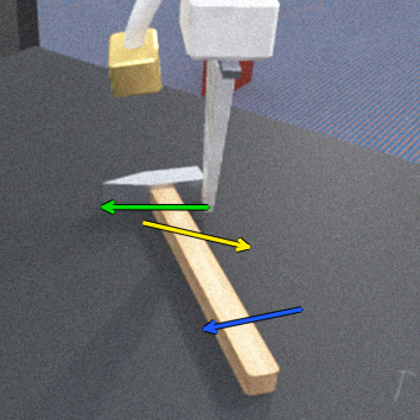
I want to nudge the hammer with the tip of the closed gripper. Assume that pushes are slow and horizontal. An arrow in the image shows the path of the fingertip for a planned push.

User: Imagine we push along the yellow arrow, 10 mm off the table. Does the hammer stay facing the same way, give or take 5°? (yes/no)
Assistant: no
